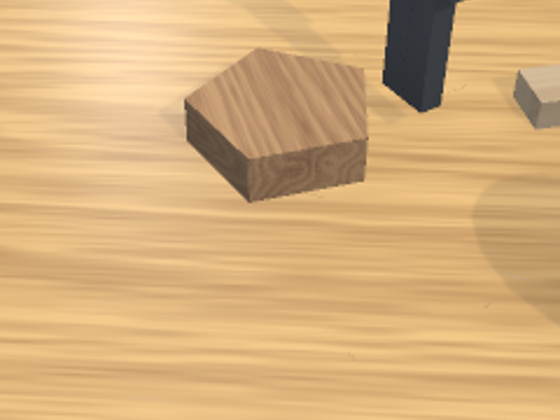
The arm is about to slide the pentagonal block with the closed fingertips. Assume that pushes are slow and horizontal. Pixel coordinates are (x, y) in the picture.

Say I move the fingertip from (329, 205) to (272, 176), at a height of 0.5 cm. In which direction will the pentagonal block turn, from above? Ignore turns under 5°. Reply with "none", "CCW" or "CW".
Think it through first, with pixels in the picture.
In the picture, it goes mostly left.
The center of mass is at (284, 122). Projected to the push's height, it's at (283, 133).
The push's line passes below the center of mass.
Pushing left, below the center of mass, turns it clockwise.
Answer: CW
